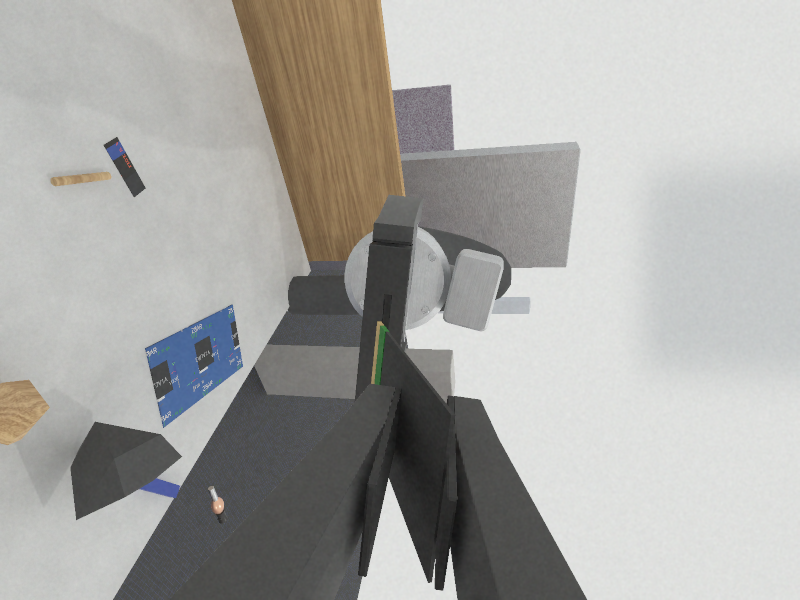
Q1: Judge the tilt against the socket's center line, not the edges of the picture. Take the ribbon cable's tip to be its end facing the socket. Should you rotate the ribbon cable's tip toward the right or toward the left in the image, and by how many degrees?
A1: Toward the right, 16°
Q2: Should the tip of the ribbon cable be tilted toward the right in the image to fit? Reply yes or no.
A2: yes
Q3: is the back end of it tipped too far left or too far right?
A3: right
